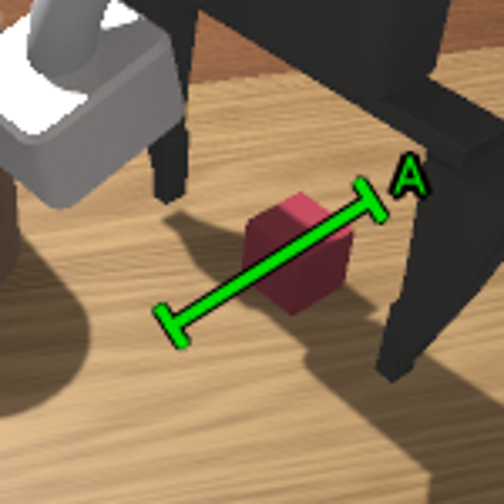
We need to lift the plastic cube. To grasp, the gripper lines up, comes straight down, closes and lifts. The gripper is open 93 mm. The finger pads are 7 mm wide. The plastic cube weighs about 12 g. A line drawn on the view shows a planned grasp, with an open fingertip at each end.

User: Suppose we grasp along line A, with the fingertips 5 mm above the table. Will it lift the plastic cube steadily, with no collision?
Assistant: Yes.
